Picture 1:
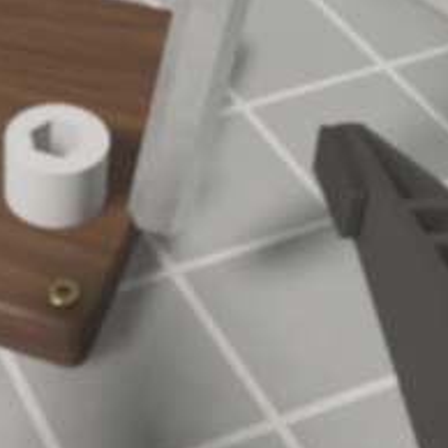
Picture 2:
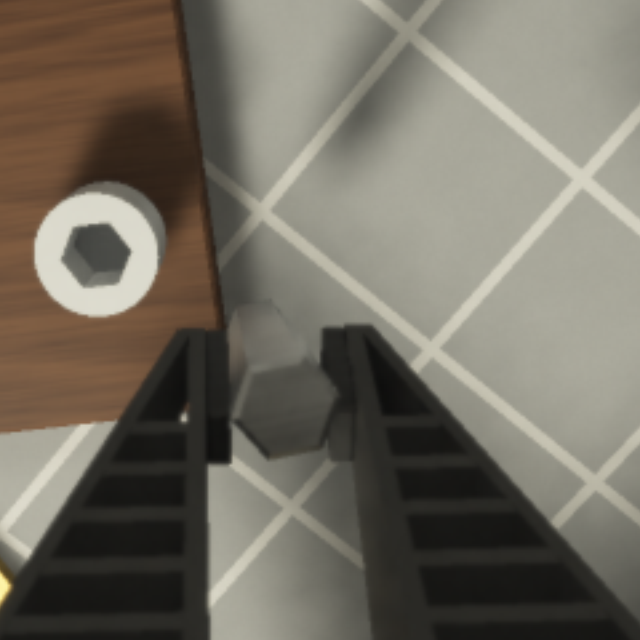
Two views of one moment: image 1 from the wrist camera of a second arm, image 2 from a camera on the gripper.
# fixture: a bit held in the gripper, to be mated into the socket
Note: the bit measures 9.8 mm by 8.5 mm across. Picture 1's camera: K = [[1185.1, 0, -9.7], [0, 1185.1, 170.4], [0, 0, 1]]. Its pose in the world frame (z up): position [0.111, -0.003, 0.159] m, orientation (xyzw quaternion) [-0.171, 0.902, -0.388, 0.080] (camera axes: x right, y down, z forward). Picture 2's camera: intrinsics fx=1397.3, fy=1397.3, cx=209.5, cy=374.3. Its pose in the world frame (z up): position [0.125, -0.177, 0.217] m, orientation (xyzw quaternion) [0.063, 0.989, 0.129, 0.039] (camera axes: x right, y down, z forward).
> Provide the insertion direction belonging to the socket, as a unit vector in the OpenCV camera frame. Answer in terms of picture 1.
[0.01, 0.73, 0.69]

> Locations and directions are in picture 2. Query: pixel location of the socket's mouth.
(96, 255)

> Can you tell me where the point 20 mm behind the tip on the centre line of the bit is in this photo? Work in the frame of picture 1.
(184, 114)

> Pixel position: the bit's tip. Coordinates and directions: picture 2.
(259, 331)

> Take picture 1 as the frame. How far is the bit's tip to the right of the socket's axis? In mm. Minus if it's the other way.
17.3

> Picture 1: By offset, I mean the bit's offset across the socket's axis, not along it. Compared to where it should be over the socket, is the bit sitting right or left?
right

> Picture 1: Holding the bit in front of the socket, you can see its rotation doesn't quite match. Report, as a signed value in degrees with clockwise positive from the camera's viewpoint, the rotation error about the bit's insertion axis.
-5 degrees

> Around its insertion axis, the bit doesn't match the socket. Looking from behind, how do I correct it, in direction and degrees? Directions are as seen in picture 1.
Clockwise by 5°

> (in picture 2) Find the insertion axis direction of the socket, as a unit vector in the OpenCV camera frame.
[0.06, -0.26, 0.96]

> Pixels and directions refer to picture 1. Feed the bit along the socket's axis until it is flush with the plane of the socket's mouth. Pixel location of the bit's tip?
(157, 223)

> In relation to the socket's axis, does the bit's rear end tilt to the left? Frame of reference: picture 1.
no

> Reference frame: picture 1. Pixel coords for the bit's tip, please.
(157, 218)

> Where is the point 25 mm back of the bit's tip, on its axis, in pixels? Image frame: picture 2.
(265, 349)

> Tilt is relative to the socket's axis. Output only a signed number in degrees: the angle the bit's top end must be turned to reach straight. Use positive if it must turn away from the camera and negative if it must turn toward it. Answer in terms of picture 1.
-6

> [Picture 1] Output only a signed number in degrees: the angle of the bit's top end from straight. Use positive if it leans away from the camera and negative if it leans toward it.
6

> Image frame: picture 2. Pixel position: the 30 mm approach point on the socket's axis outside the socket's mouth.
(61, 299)

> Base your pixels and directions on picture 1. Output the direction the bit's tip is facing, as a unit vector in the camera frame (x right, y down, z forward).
[-0.11, 0.79, 0.61]

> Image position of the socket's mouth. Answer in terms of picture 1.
(57, 138)

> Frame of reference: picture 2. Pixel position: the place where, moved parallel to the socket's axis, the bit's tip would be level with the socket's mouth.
(259, 329)

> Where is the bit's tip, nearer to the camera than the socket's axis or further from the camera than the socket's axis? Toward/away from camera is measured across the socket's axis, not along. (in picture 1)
nearer

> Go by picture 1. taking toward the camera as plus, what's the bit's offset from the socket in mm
+18.5 mm

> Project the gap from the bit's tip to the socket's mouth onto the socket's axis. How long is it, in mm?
1.2 mm
